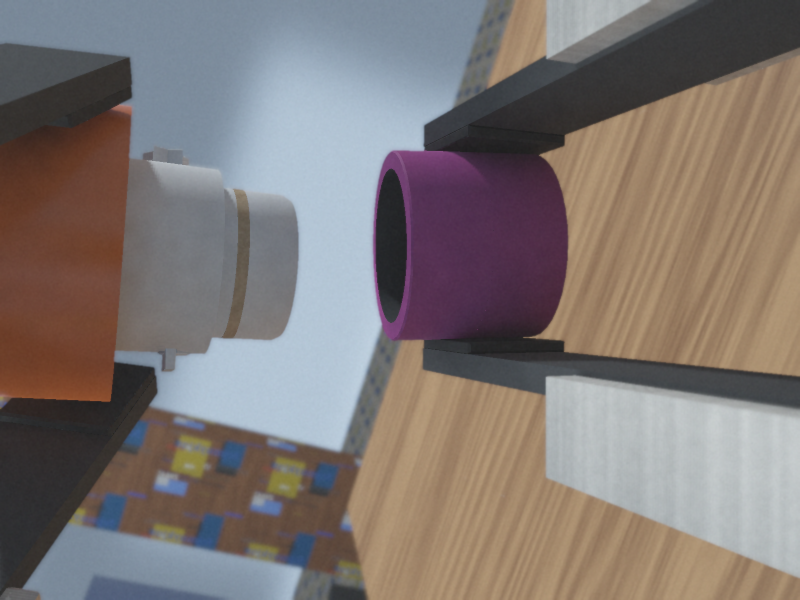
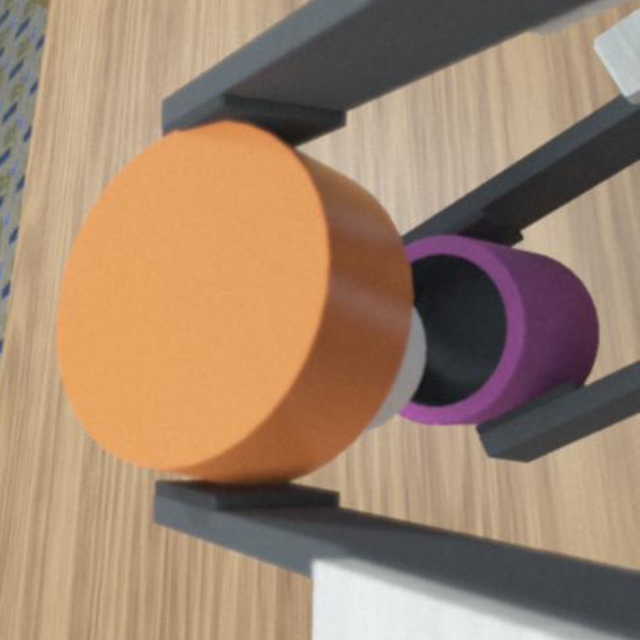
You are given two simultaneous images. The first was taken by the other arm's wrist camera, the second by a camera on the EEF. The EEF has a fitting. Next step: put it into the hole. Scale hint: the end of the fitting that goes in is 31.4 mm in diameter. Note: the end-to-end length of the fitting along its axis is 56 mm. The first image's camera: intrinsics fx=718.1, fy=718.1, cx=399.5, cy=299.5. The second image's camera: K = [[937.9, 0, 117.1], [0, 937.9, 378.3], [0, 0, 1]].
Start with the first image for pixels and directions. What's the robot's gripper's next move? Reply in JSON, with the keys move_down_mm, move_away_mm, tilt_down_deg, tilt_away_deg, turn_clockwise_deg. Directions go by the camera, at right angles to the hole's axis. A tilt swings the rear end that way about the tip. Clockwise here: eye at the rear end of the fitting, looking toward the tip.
{"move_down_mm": -4.7, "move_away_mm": -5.8, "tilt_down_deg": 5, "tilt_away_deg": 9, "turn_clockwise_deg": 0}
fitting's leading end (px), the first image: (281, 268)
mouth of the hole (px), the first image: (389, 246)
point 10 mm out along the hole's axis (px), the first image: (343, 246)
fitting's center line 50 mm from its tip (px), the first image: (22, 246)
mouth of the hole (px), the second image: (434, 330)
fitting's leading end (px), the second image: (355, 358)
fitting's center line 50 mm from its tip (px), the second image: (197, 301)
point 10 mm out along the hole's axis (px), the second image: (407, 327)
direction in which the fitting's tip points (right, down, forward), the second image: [0.70, 0.17, 0.70]
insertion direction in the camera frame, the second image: [0.78, 0.02, 0.63]
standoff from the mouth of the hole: 22.7 mm
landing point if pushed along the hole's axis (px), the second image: (420, 361)
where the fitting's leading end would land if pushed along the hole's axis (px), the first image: (384, 267)

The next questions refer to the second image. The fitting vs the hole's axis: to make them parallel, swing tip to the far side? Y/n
no
